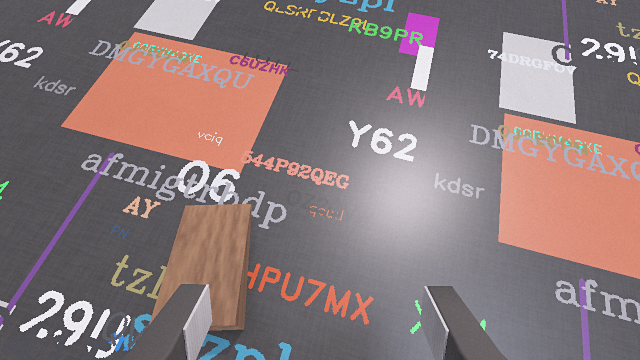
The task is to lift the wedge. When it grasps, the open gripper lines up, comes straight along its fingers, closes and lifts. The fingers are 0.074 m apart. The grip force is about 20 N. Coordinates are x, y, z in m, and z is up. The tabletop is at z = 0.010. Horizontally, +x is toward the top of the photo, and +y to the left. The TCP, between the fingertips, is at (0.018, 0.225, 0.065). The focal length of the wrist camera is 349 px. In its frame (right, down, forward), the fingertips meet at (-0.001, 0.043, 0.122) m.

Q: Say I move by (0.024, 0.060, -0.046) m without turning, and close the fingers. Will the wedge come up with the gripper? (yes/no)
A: yes
